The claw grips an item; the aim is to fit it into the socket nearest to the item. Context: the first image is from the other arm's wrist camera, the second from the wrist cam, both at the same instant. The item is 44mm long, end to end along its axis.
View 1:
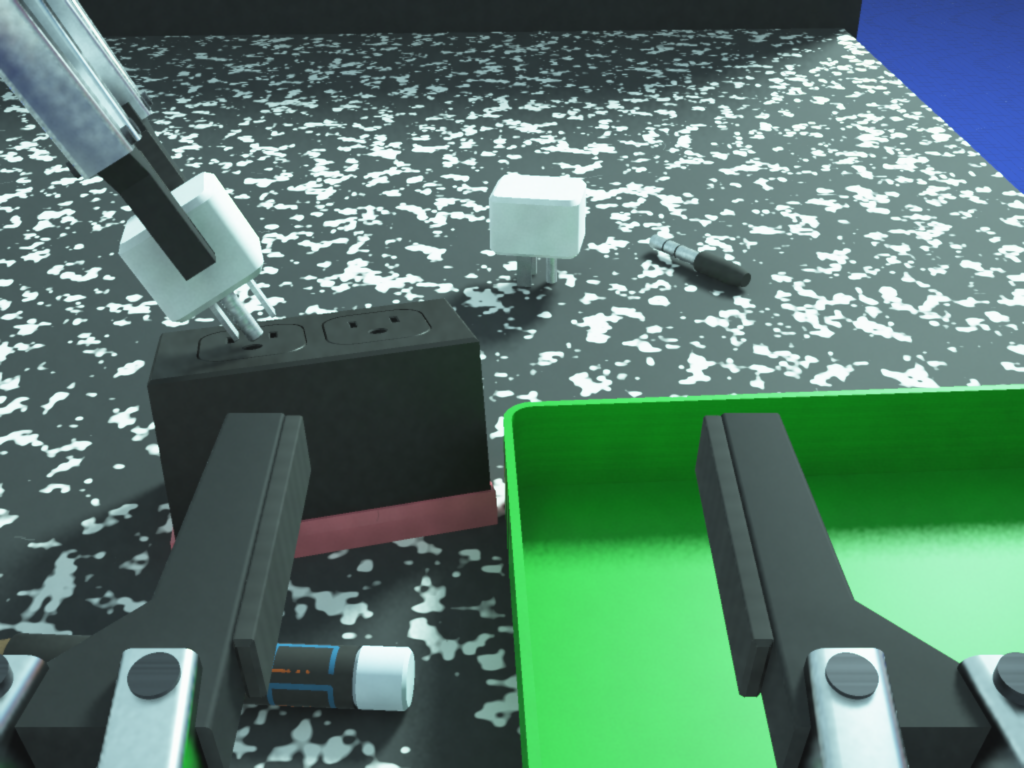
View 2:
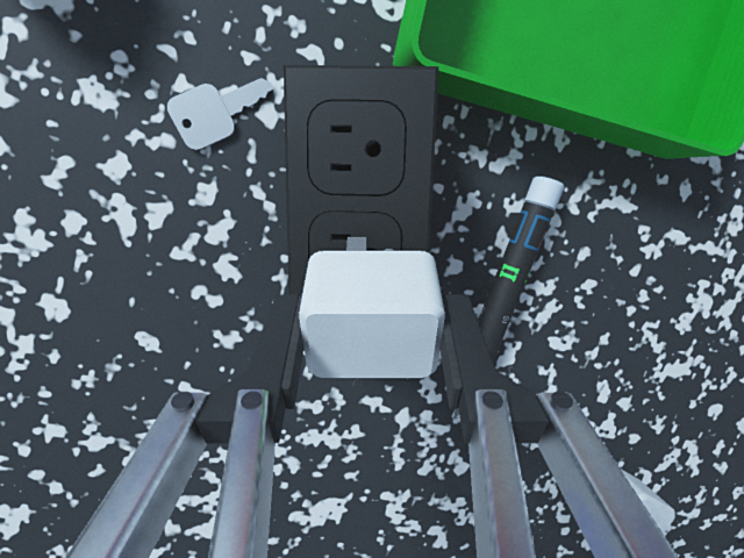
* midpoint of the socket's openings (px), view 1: (252, 341)
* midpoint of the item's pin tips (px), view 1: (256, 331)
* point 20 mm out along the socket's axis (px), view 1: (242, 276)
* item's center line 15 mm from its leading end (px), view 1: (225, 290)
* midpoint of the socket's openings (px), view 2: (354, 255)
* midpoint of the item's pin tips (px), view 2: (371, 253)
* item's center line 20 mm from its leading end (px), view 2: (371, 290)
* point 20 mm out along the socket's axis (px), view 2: (349, 266)
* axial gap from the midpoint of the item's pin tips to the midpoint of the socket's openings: 4.7 mm
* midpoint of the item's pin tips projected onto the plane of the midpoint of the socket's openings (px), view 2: (372, 251)
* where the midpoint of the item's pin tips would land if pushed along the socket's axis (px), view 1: (258, 346)
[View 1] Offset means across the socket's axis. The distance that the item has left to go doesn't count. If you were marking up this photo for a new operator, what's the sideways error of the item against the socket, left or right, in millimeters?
Right, 1.6 mm
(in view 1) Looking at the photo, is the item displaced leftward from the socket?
No
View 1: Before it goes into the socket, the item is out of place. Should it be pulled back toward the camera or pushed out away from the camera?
Pushed out
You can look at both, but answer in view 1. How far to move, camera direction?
6.4 mm away from the camera.
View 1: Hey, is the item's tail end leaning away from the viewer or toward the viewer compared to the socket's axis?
toward
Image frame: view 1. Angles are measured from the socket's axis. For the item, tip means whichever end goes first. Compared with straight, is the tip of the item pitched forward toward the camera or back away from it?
The tip is pitched back away from the camera.
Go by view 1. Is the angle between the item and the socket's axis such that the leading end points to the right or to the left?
right
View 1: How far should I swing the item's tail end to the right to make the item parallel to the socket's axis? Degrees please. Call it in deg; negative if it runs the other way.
27
